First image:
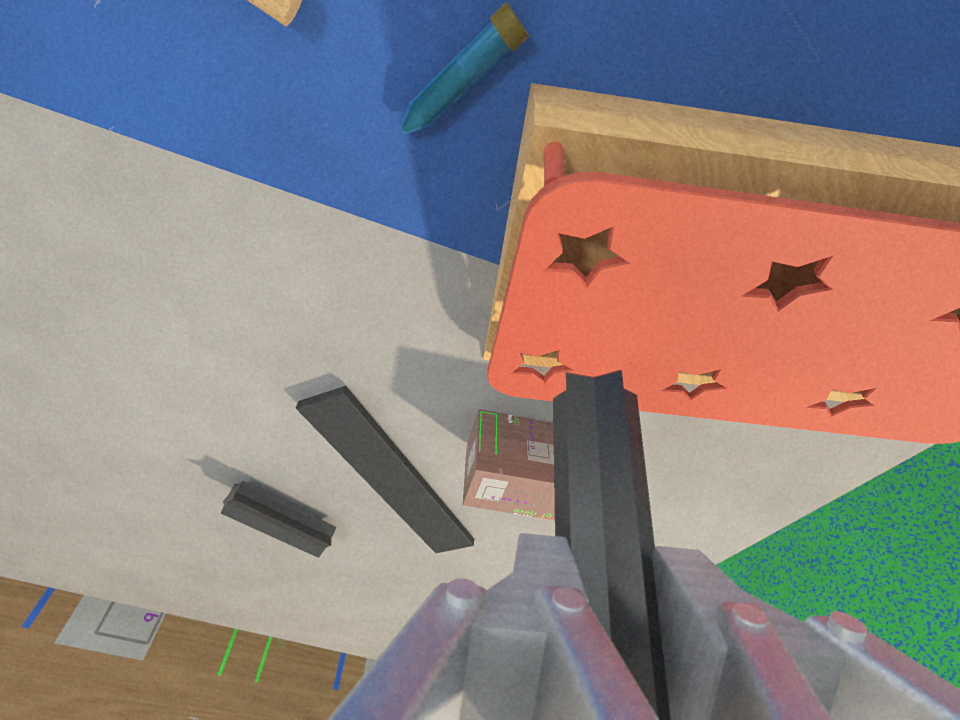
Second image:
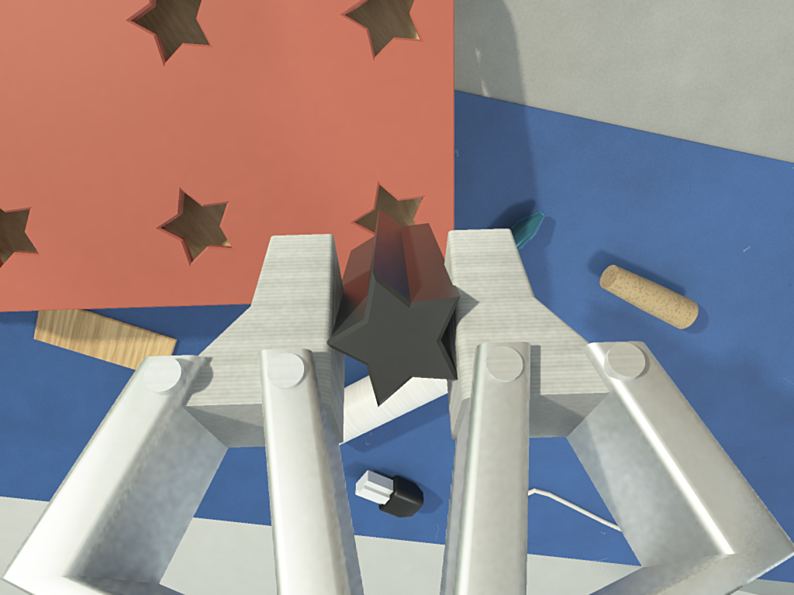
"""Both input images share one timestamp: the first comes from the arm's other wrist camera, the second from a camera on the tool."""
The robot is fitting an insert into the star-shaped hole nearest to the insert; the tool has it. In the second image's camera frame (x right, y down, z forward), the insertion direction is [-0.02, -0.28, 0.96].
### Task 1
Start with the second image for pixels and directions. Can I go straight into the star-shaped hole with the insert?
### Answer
Yes. It's lined up and straight, so slide it straight in.
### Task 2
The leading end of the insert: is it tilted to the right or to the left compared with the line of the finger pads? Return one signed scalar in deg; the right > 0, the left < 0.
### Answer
0
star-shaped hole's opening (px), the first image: (585, 257)
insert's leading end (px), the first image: (593, 387)
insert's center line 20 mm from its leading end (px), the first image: (599, 472)
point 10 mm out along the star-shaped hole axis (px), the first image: (587, 285)
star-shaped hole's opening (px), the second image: (392, 221)
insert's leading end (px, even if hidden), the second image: (394, 248)
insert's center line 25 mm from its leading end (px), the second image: (395, 274)
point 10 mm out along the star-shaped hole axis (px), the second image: (393, 226)
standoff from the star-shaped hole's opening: 40.8 mm
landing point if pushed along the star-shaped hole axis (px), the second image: (392, 221)
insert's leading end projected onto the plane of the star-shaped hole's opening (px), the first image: (585, 257)
